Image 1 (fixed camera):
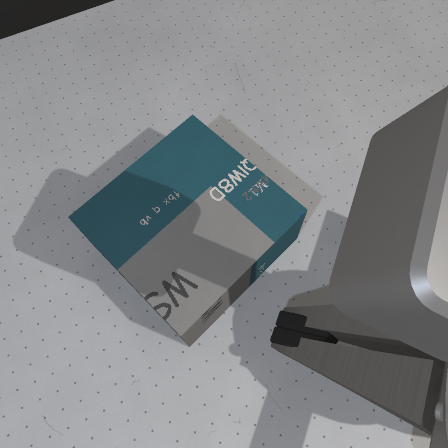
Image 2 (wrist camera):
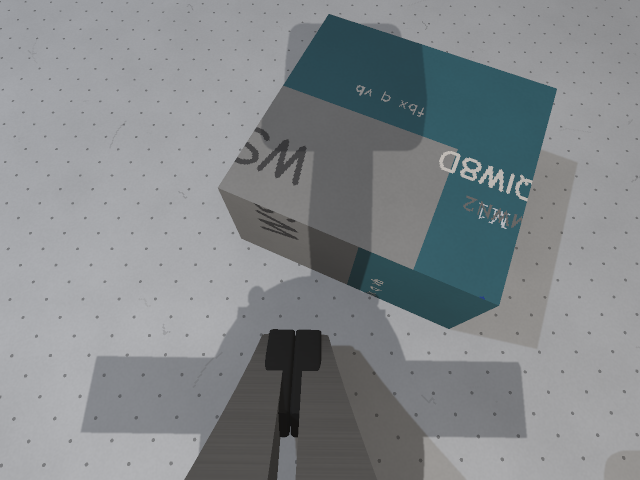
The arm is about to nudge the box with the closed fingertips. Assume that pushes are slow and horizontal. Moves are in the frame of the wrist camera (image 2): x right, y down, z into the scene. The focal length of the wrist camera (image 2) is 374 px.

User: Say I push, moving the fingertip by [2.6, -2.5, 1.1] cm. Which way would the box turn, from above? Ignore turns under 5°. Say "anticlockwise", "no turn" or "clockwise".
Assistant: anticlockwise

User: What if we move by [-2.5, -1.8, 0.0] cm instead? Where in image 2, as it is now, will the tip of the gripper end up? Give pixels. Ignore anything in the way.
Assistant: [210, 279]
